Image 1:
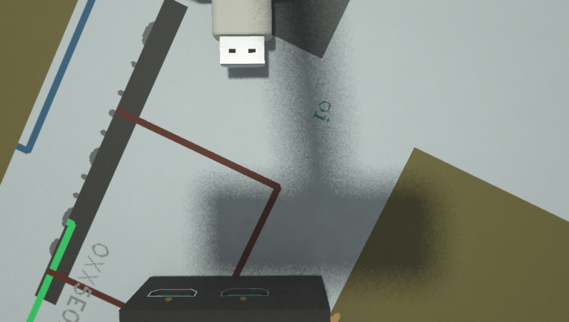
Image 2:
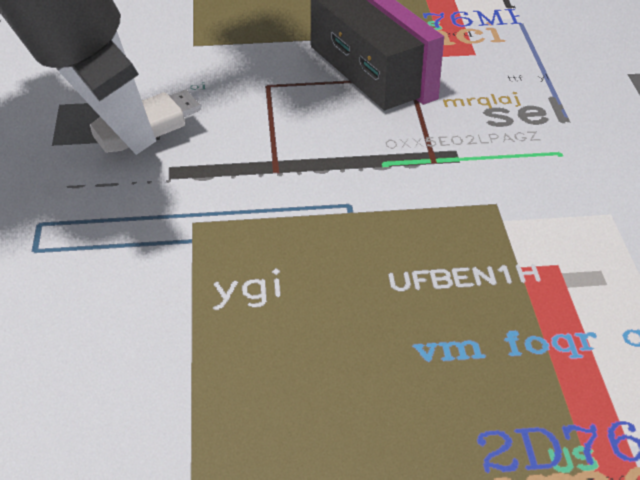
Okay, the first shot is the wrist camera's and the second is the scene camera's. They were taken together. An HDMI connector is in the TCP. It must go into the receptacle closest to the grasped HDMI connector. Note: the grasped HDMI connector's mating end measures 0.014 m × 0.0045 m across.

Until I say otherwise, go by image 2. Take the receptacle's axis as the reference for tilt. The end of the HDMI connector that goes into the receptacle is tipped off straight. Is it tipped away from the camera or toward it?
toward
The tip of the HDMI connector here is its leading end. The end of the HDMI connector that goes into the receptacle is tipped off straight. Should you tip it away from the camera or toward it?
away
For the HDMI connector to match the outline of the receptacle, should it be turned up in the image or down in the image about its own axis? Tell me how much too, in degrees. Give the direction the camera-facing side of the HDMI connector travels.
down, 1 degree
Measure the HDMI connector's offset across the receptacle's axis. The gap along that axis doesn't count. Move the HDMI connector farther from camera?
No
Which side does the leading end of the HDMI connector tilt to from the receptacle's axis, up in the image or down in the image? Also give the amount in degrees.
up, 3 degrees
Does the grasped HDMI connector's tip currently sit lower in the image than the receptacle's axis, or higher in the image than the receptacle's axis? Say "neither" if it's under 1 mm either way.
lower
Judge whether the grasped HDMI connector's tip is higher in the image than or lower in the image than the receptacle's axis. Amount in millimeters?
lower, 3.5 mm
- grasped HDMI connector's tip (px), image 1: (243, 66)
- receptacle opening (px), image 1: (245, 292)
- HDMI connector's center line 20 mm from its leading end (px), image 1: (242, 3)
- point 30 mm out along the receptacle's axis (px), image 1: (243, 200)
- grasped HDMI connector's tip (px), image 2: (194, 101)
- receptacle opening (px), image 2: (340, 44)
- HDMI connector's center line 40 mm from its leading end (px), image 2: (106, 134)
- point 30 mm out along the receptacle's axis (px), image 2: (282, 63)
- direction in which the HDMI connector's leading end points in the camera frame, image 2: [0.85, -0.40, 0.34]
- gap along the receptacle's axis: 73.0 mm
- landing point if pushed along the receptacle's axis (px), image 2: (340, 53)
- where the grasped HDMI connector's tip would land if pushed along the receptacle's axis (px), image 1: (246, 287)
